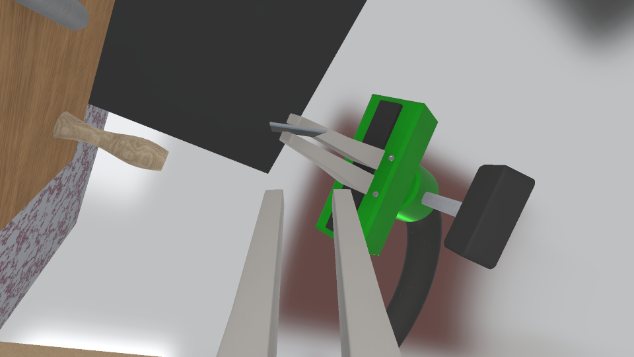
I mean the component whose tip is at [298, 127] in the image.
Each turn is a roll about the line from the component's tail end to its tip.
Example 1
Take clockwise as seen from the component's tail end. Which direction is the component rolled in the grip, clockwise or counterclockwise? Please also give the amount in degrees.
clockwise, 16°
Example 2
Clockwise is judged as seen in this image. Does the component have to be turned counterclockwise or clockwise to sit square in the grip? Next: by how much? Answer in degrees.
clockwise, 16°
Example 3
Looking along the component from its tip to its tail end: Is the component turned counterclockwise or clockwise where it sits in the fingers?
counterclockwise
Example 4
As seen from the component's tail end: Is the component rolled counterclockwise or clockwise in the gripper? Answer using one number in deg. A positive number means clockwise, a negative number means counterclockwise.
+16
